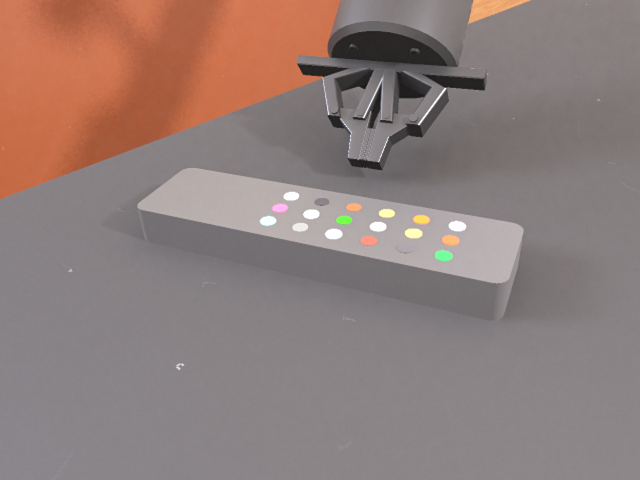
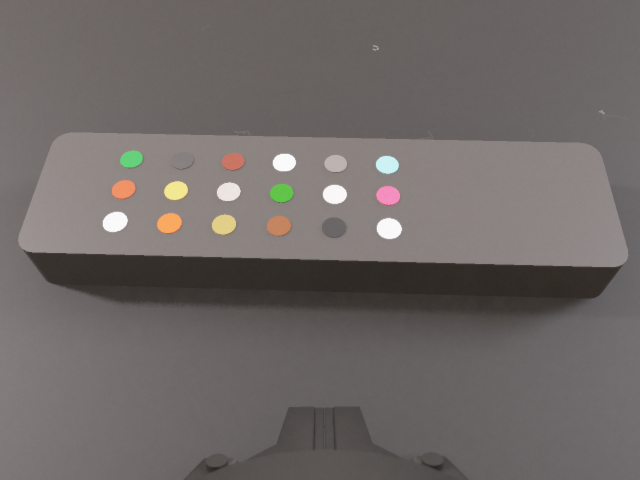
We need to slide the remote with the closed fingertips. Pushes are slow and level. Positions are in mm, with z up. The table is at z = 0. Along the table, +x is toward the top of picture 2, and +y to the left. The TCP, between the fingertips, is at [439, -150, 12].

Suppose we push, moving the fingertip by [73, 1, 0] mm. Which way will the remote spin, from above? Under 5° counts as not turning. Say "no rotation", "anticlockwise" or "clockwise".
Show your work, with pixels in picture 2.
The push goes from [324, 426] to [320, 193].
In picture 2, it goes mostly up.
The center of mass is at [321, 212]. Projected to the push's height, it's at [321, 207].
The push's line passes through the center of mass.
Pushing up, through the center of mass, slides it with almost no turn.
Answer: no rotation
